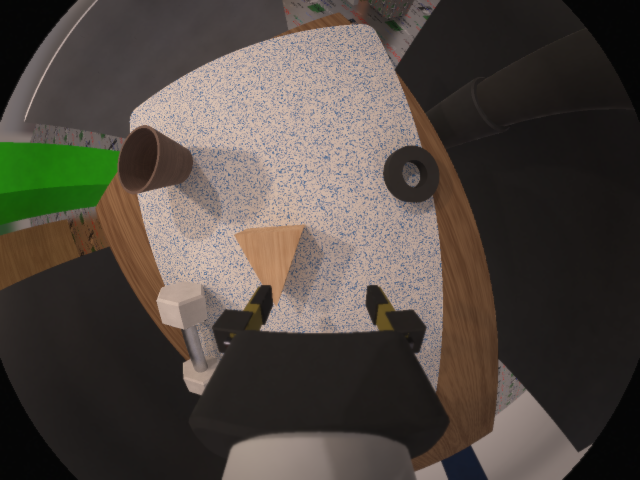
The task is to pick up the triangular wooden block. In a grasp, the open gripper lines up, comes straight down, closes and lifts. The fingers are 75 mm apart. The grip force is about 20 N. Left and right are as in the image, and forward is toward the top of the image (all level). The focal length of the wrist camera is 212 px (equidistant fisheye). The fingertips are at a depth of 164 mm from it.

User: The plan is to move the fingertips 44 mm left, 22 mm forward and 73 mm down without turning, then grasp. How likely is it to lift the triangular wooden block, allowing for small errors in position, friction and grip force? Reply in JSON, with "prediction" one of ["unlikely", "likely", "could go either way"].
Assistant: {"prediction": "could go either way"}
